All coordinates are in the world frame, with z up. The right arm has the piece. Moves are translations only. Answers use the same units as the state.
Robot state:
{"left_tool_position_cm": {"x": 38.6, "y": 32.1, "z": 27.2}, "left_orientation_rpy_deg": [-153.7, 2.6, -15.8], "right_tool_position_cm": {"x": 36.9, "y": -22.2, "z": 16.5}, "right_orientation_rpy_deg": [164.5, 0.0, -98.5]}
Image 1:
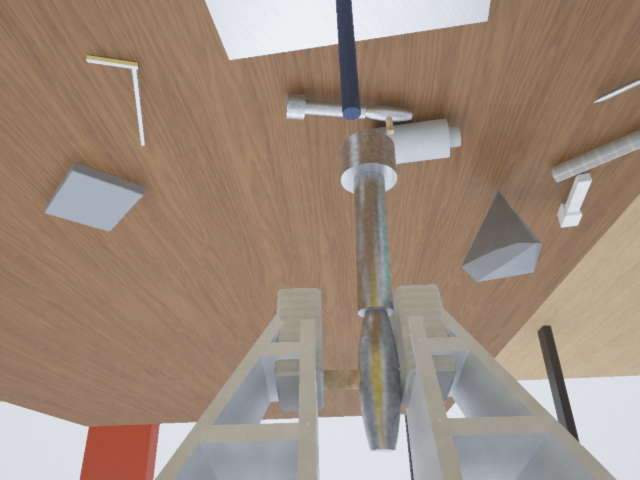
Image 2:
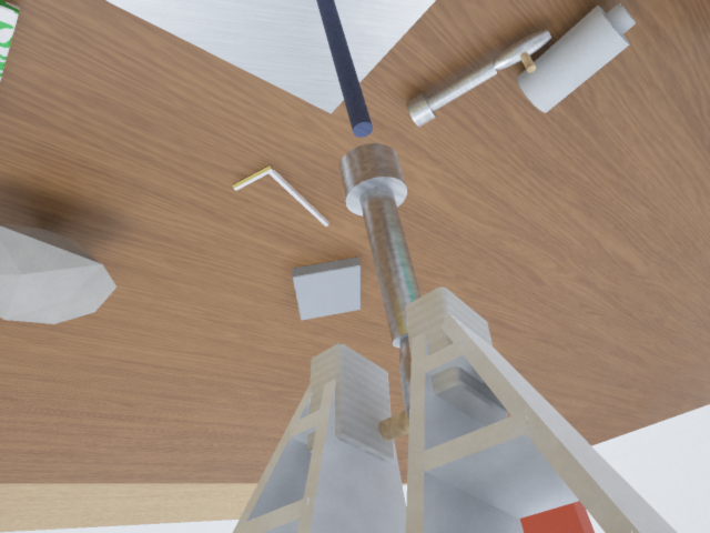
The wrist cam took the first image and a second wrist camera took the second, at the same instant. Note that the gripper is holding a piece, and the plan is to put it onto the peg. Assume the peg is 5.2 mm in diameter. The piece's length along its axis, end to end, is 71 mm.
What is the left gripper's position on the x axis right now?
38.6 cm
